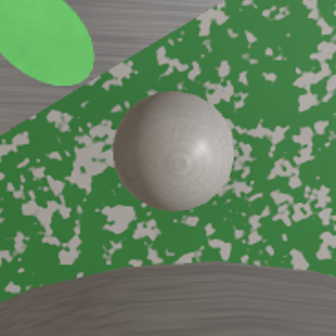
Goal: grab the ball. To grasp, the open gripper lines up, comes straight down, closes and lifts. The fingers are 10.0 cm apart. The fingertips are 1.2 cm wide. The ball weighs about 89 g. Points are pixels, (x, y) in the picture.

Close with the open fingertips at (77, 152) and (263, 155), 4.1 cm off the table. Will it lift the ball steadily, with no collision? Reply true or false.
true
